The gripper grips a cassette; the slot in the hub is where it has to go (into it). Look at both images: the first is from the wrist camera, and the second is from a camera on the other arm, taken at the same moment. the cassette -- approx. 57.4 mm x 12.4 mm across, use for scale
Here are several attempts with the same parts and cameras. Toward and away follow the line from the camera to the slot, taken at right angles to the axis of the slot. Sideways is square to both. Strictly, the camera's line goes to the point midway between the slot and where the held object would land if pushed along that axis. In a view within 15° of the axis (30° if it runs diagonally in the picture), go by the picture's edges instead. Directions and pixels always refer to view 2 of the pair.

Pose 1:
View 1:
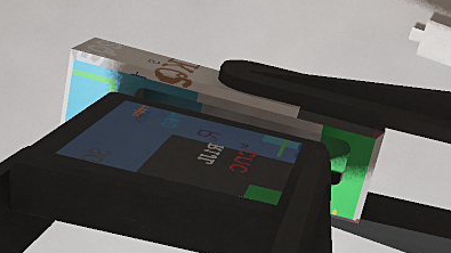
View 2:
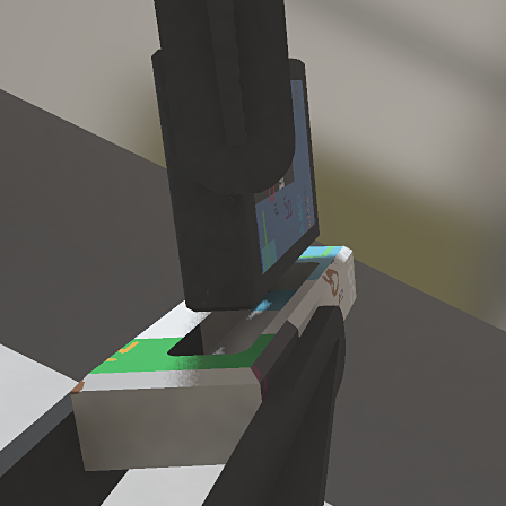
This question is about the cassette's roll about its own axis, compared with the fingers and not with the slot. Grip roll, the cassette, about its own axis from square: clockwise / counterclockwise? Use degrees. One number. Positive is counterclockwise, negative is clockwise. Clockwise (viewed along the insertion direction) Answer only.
-14
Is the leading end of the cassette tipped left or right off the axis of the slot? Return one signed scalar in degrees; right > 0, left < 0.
0
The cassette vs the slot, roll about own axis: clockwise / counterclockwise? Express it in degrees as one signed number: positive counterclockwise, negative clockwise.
1
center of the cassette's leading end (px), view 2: (265, 268)
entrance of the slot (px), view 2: (257, 299)
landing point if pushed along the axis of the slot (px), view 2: (268, 291)

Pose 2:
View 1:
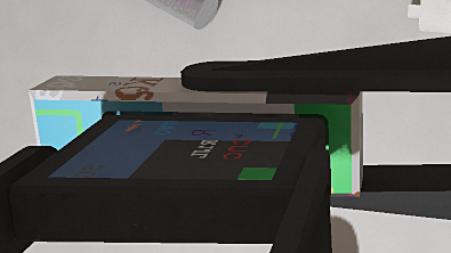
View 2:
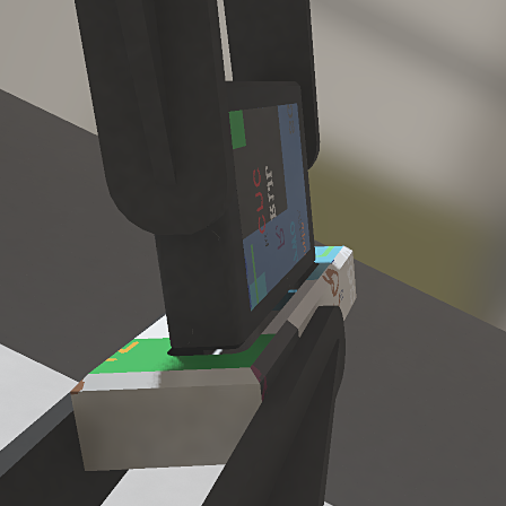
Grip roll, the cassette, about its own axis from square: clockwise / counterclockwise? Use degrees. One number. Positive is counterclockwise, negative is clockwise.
0
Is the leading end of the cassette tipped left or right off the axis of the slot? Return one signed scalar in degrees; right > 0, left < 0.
0
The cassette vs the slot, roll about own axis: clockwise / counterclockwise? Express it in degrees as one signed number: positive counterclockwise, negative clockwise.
0
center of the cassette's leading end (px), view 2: (257, 298)
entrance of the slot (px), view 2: (257, 299)
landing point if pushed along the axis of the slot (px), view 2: (257, 299)
